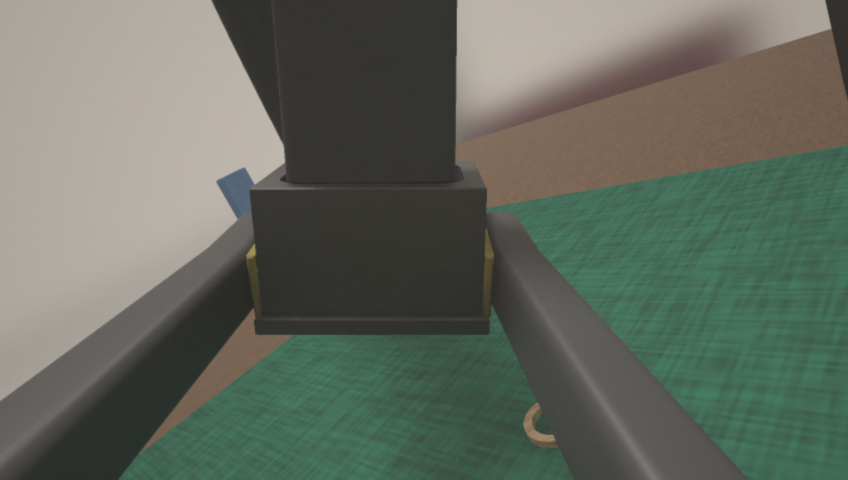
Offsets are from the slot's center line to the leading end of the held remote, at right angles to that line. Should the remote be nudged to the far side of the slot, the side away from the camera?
Yes
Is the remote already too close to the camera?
Yes
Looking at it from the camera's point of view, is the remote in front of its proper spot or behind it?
front
